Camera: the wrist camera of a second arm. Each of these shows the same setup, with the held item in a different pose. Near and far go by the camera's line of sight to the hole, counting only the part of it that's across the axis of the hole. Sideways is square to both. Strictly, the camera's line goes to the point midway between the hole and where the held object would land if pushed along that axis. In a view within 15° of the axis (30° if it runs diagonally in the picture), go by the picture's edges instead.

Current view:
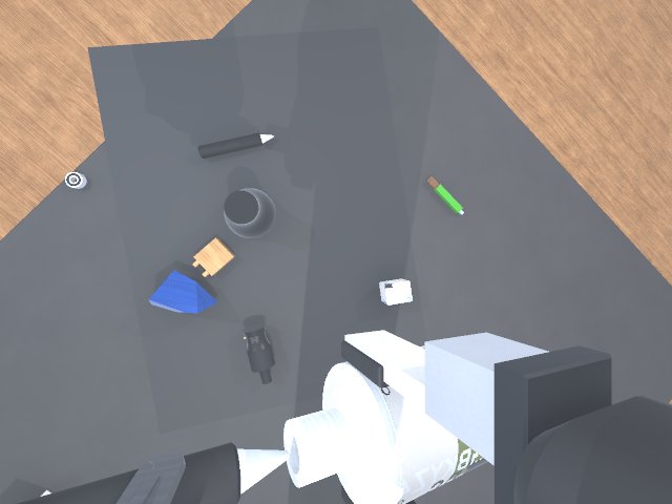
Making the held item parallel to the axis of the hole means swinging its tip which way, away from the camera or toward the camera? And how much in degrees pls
0°
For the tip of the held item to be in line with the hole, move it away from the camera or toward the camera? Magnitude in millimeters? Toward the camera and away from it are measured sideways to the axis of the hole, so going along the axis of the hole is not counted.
0.0 mm
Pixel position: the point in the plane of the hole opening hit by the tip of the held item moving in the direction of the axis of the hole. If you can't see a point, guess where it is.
x=292, y=452

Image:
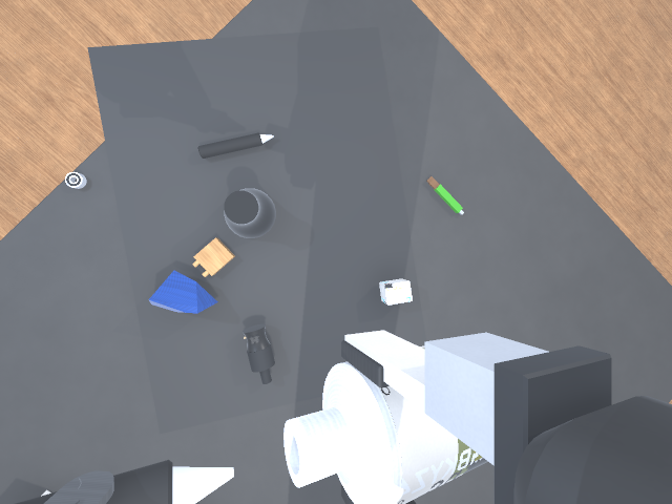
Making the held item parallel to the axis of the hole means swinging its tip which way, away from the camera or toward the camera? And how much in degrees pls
0°
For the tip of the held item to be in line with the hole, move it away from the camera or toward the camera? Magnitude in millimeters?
0.0 mm
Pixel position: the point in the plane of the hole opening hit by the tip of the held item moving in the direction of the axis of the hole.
x=292, y=452

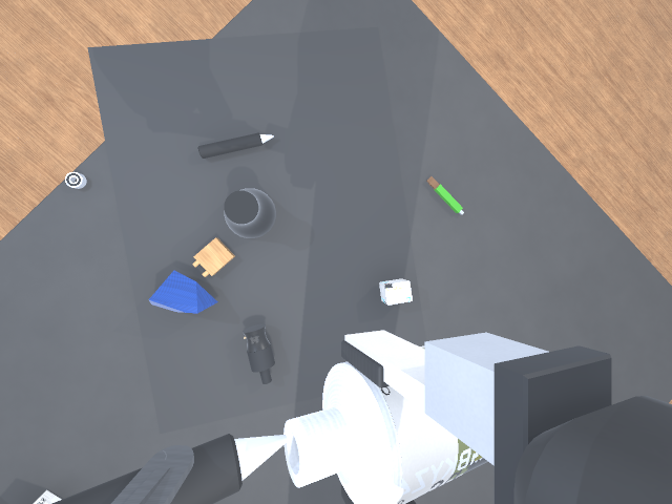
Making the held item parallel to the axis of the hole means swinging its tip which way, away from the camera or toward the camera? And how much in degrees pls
away, 4°
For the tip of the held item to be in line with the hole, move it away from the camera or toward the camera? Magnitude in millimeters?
toward, 1.7 mm
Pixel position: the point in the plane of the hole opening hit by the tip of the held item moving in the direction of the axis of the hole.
x=288, y=437

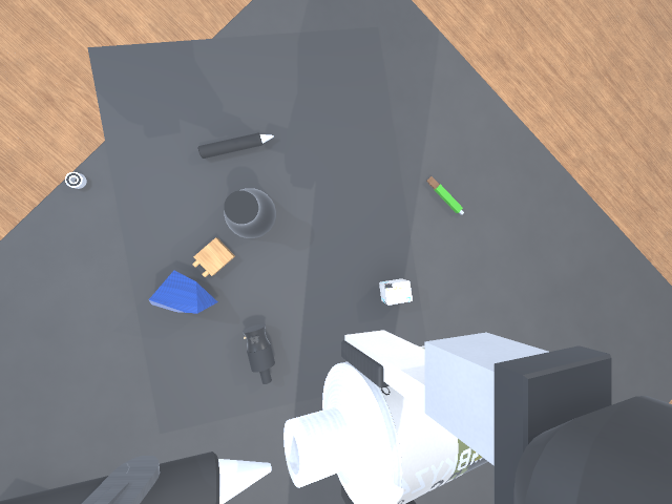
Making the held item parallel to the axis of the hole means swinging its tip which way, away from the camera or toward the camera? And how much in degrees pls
toward, 3°
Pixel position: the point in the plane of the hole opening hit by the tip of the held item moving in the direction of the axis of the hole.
x=292, y=459

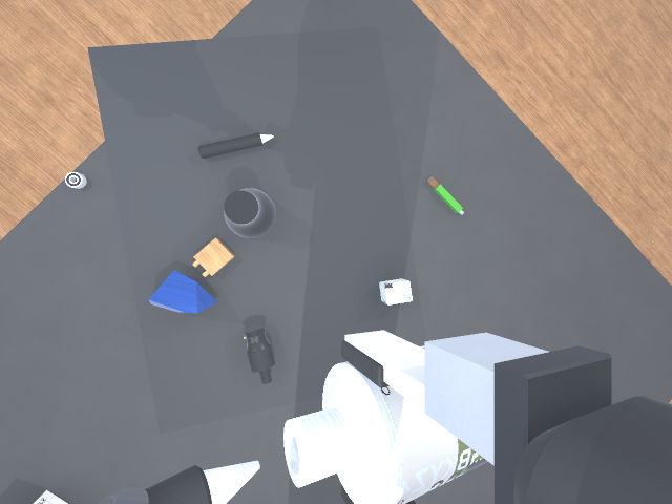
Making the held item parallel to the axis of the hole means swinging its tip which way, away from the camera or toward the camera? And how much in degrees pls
toward, 9°
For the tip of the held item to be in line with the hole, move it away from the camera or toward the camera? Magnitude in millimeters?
away, 0.1 mm
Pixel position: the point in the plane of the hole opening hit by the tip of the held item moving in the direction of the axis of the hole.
x=293, y=453

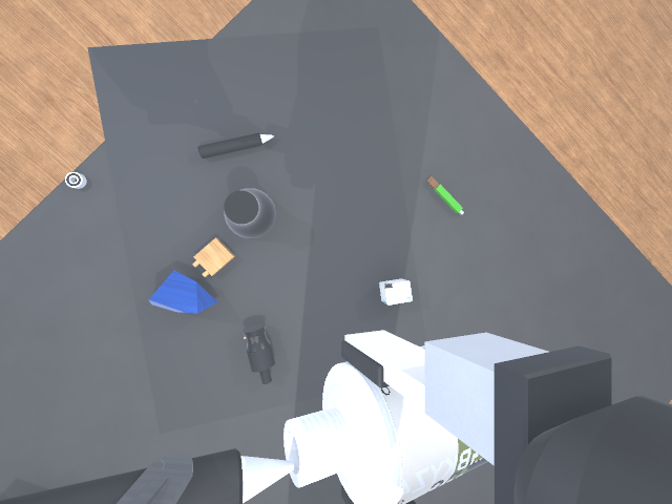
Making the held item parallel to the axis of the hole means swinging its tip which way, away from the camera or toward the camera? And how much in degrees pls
away, 2°
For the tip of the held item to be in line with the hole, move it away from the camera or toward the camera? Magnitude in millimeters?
away, 2.2 mm
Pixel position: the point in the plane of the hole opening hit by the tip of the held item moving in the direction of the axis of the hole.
x=296, y=464

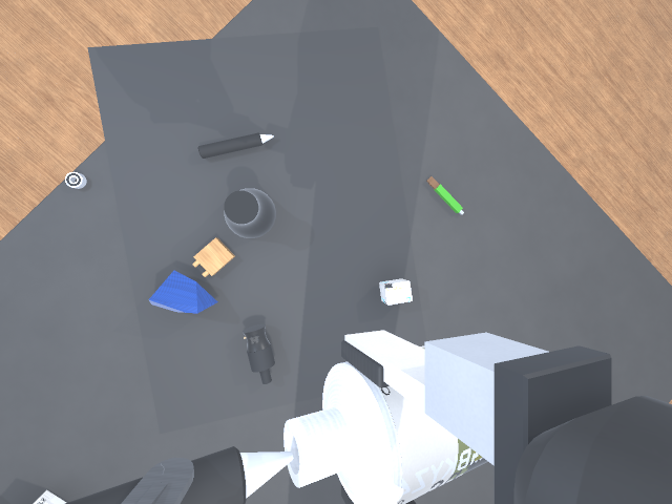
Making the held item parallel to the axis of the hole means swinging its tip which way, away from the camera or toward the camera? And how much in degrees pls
toward, 1°
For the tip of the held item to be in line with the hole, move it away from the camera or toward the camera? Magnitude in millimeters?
away, 1.8 mm
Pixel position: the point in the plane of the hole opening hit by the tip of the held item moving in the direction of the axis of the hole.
x=294, y=454

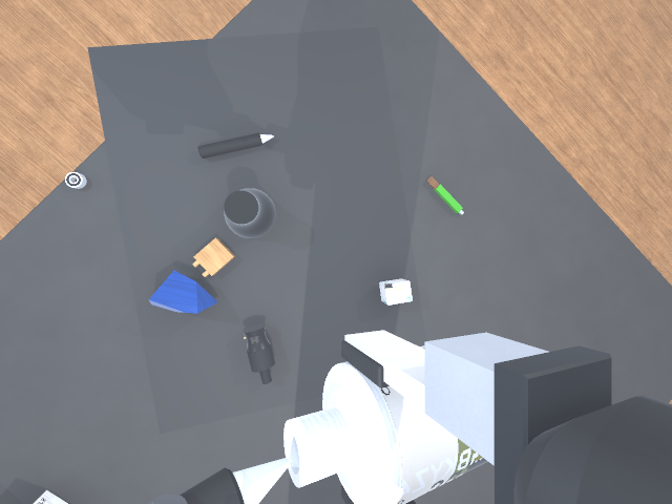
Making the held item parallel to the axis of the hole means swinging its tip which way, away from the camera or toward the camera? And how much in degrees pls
toward, 2°
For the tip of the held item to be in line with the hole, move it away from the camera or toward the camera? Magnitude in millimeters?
away, 3.8 mm
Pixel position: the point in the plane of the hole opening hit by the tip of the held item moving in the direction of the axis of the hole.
x=297, y=458
